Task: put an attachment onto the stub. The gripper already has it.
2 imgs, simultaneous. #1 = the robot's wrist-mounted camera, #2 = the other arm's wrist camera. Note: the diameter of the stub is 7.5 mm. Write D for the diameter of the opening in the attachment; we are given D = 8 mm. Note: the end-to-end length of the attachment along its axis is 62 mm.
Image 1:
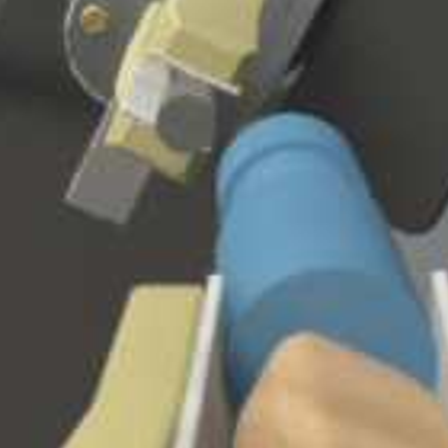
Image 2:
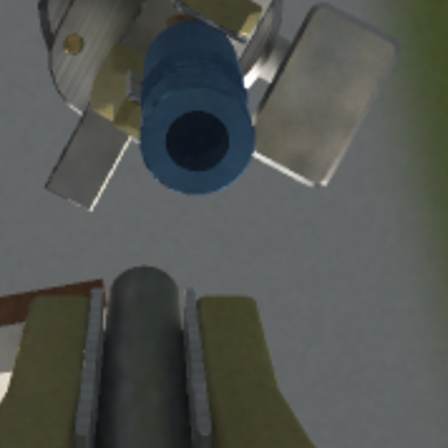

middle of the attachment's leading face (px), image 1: (288, 181)
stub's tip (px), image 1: (186, 124)
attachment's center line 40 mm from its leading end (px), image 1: (330, 368)
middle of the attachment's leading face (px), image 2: (197, 141)
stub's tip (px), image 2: (144, 300)
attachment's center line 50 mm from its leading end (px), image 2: (190, 54)
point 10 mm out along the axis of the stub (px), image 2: (144, 262)
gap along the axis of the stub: 25 mm
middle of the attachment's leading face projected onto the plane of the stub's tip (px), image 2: (209, 206)
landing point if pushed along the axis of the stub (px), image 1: (284, 113)
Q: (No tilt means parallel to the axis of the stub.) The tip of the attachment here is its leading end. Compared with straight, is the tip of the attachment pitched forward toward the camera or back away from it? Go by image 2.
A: The tip is pitched back away from the camera.
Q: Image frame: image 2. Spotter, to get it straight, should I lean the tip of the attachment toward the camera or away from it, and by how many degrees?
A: Toward the camera, 2°
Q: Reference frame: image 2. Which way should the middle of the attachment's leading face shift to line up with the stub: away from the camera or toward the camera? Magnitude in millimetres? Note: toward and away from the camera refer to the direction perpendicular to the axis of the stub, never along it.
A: away, 9 mm
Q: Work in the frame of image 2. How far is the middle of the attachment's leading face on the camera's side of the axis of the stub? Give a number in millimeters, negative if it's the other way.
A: 9
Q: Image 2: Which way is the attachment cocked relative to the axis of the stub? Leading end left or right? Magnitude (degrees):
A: left, 2°
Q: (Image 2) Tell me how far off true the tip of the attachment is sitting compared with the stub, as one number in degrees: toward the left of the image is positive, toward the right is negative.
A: 2°
